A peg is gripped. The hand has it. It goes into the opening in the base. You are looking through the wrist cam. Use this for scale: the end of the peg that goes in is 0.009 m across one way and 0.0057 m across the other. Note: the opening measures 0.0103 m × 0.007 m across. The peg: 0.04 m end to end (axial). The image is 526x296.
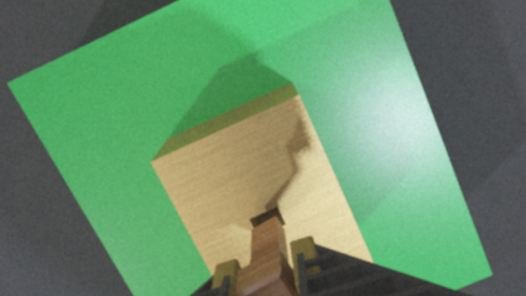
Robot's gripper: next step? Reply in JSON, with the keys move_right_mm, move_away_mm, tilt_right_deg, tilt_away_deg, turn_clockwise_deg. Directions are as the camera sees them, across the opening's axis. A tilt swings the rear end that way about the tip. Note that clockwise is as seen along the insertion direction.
{"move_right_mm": 0.0, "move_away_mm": -0.2, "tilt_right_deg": 0, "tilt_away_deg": -1, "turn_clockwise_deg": 6}

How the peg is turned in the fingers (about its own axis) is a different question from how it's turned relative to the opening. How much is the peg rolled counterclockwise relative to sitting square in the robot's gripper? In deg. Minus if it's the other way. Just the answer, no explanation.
13
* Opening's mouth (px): [267, 221]
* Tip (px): [268, 229]
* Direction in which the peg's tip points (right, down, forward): [-0.02, -0.26, 0.96]
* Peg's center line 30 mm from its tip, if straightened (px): [270, 280]
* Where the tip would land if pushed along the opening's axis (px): [267, 222]
